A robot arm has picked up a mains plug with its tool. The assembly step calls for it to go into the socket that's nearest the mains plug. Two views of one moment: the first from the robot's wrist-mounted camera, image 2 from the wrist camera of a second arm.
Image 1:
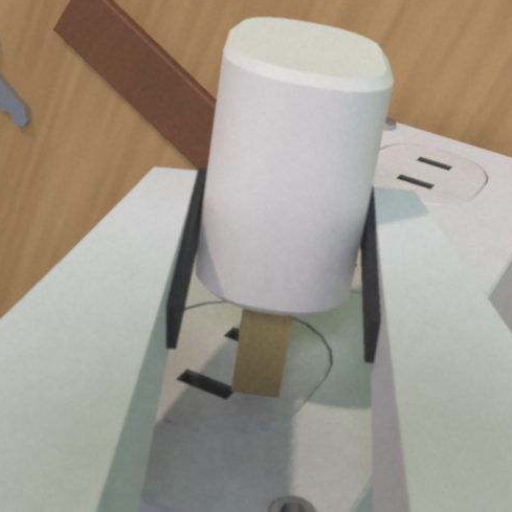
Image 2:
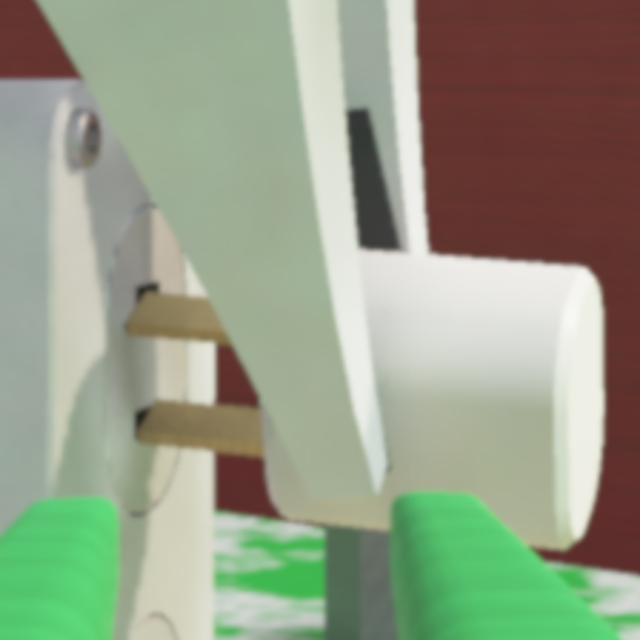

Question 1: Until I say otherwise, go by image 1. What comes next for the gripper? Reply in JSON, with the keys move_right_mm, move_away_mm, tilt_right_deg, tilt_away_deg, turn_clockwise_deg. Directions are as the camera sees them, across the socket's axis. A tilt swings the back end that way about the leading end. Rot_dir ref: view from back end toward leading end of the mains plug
{"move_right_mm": -3.8, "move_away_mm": 1.3, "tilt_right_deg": -1, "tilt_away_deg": -3, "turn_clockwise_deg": 25}
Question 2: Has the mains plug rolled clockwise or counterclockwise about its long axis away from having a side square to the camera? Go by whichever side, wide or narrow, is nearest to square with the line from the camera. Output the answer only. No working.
Counterclockwise
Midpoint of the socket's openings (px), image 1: [230, 361]
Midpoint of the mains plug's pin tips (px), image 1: [257, 366]
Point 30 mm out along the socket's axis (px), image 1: [255, 165]
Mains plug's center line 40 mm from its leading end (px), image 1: [303, 91]
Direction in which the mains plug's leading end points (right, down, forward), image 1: [-0.20, 0.90, 0.39]
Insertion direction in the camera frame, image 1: [-0.18, 0.88, 0.44]
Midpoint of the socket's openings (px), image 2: [147, 359]
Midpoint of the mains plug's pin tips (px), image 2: [139, 367]
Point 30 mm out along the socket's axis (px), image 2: [432, 370]
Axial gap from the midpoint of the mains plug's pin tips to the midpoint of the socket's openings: 0.5 mm
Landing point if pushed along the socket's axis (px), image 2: [134, 367]
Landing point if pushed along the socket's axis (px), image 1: [256, 369]
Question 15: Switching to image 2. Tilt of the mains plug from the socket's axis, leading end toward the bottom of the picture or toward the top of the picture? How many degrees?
Up, 3 degrees
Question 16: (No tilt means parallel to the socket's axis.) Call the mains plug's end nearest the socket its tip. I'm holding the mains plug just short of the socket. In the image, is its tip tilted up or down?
Up
